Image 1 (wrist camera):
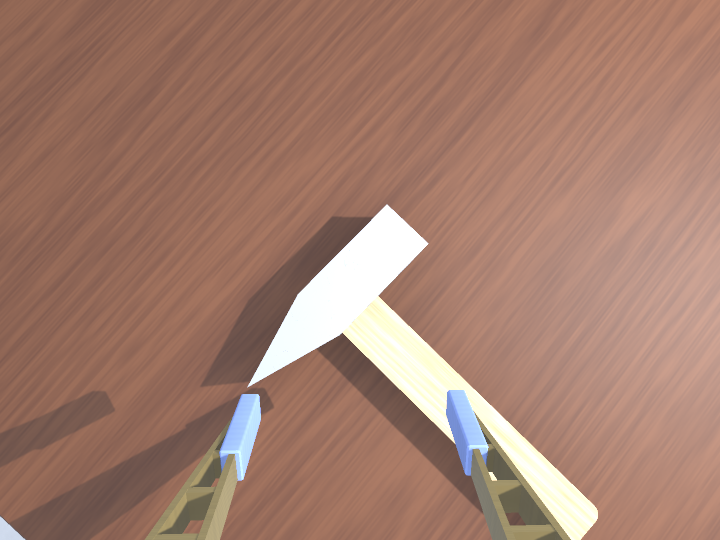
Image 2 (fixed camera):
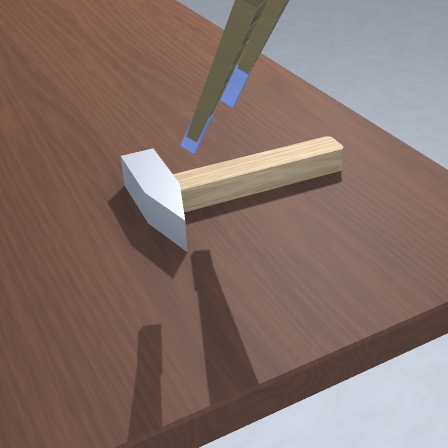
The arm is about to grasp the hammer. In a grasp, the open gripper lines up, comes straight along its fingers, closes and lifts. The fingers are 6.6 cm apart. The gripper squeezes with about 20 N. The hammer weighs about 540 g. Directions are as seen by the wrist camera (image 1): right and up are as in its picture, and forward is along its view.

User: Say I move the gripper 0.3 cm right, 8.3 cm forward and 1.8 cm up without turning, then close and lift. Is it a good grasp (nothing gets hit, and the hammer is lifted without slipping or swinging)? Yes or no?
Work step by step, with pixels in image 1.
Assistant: Open fingertips: (298, 327) and (422, 325)
Their height above the table: -0.2 cm
Way in: a finger hits the hammer at (280, 368).
Answer: No

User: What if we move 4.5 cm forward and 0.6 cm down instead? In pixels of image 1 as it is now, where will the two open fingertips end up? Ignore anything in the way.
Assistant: (281, 390) and (427, 387)

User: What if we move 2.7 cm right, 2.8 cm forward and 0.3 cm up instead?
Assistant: (339, 378) and (497, 375)

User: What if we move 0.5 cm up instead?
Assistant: (260, 393) and (446, 389)

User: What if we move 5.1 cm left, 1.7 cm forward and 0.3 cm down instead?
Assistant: (138, 401) and (308, 398)

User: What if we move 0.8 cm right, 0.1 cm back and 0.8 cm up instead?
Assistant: (281, 385) and (468, 382)

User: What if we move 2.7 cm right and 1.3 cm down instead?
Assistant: (338, 442) and (523, 438)

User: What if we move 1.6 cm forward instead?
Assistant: (269, 394) and (438, 390)
